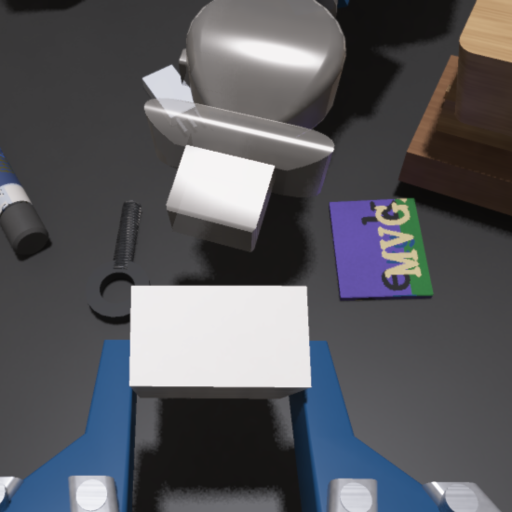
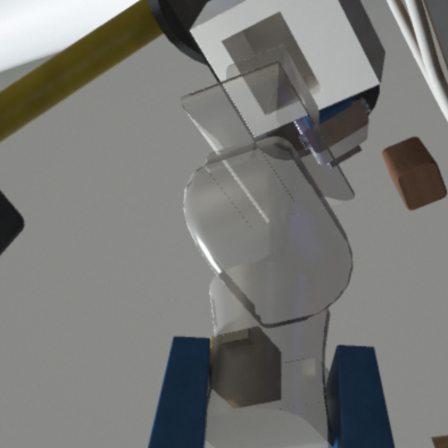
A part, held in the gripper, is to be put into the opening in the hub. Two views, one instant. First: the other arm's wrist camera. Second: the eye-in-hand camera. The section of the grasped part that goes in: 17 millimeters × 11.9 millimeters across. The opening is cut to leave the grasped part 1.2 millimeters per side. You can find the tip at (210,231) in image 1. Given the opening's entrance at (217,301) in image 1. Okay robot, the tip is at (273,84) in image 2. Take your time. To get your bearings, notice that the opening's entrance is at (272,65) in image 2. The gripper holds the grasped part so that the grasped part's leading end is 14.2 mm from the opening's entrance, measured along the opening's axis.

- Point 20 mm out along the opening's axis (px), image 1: (216,196)
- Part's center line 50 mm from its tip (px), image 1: (279,13)
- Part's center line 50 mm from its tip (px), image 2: (271,294)
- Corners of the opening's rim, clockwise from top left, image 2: (221,41), (279,11), (323,90), (265,115)
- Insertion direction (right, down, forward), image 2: [0.22, -0.62, 0.75]
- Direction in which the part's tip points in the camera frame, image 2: [0.05, -0.81, 0.59]
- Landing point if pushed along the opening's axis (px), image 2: (285,54)
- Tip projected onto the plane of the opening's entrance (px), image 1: (211,304)

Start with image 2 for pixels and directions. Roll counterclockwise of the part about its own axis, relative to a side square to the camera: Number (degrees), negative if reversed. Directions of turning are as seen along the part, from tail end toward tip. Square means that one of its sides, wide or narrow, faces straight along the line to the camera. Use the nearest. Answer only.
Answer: 25

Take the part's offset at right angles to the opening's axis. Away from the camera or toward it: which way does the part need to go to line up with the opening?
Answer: away

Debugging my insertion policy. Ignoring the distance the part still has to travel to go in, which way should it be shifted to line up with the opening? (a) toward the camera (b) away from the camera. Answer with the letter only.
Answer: b

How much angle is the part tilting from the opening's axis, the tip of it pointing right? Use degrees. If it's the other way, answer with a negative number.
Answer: -13

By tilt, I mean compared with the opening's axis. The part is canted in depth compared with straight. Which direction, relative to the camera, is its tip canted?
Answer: Toward the camera

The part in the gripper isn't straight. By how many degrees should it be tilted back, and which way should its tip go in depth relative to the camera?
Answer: 11°, tip away from the camera

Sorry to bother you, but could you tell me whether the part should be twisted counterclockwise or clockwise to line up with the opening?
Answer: Counterclockwise

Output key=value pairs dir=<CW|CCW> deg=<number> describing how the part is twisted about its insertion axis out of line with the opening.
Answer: dir=CW deg=6

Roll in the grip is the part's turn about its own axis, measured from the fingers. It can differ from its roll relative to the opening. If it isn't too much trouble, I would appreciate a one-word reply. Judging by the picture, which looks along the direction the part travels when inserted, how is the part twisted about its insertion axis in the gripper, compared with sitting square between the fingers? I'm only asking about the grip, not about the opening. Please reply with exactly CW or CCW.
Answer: CCW

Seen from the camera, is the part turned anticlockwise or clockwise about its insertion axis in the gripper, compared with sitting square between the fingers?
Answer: Anticlockwise

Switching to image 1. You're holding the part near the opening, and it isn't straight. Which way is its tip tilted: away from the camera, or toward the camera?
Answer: toward

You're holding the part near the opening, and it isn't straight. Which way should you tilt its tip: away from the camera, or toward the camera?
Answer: away
